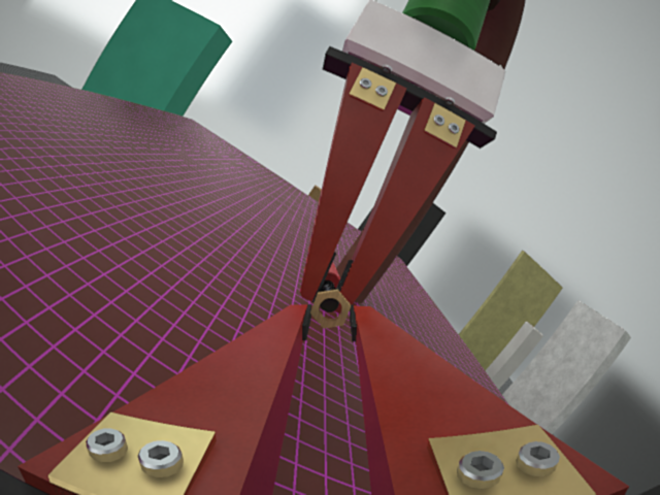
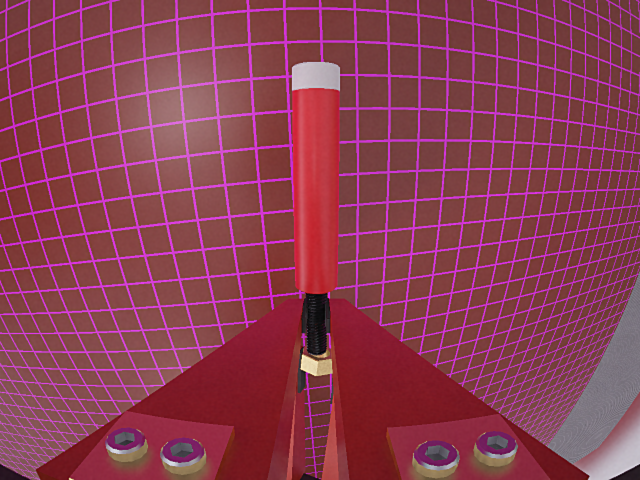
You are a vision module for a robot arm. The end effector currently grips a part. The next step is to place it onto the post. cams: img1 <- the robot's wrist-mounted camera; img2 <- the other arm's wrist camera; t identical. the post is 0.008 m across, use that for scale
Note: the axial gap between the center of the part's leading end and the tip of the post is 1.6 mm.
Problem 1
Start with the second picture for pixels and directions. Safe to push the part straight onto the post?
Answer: Not yet. Swing the part's tail end 7° to the right and 6° further from the camera, pivoting on its leading end. Move the part 1.0 mm to the left and 1.1 mm nearer to the camera. Then slide it straight on.
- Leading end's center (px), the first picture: (330, 307)
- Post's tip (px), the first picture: (329, 302)
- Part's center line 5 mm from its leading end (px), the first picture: (330, 309)
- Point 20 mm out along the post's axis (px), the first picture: (332, 318)
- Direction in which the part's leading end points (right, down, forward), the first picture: [0.01, 0.05, 1.00]
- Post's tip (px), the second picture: (316, 350)
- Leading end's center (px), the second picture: (319, 352)
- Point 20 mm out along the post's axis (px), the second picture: (316, 388)
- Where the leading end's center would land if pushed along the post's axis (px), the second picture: (319, 348)
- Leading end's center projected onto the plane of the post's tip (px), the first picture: (330, 306)
